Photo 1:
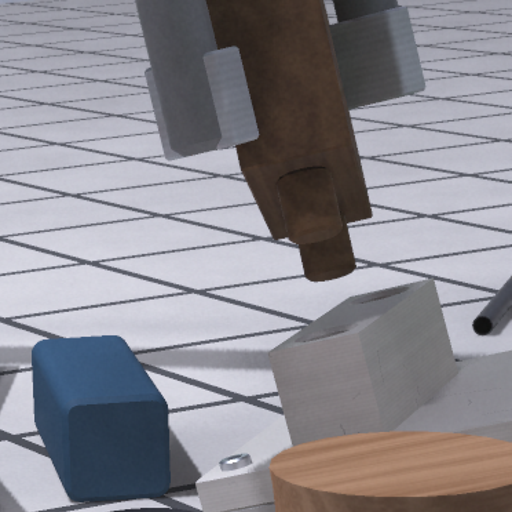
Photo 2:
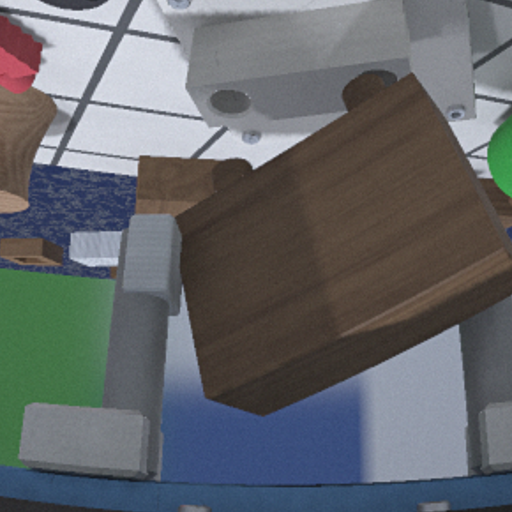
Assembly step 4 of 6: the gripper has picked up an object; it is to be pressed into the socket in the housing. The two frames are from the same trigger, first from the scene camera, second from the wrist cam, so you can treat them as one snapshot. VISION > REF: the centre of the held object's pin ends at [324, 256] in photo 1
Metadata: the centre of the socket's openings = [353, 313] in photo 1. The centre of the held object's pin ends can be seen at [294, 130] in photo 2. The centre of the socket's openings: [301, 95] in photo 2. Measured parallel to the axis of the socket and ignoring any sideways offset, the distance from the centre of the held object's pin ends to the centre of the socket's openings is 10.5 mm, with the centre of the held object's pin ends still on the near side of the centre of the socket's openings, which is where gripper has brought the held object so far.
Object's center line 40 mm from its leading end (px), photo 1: [273, 30]
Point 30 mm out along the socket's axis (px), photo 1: [307, 139]
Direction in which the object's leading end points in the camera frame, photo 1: [0.18, 0.97, -0.19]
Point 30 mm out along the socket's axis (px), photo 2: [297, 221]
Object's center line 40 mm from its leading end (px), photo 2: [354, 299]
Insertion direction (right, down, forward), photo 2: [0.06, -0.78, 0.62]
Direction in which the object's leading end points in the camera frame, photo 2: [-0.21, -0.67, 0.71]
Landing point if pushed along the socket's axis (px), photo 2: [296, 89]
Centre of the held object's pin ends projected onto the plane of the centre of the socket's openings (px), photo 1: [340, 317]
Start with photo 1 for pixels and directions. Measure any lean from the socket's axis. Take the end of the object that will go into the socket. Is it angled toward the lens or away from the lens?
Toward the lens
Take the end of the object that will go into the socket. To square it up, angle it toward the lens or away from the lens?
Away from the lens
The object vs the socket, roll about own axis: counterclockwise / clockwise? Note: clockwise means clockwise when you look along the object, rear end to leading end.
Counterclockwise
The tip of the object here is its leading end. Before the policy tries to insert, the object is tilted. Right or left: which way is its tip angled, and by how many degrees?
Left, 2 degrees
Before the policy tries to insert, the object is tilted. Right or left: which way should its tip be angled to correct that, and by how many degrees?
Right, 2 degrees
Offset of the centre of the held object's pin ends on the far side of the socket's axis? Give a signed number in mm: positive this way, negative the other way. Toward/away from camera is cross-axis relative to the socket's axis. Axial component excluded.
0.0
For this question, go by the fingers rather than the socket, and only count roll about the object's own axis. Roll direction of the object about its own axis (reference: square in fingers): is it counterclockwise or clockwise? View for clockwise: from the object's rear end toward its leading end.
Counterclockwise
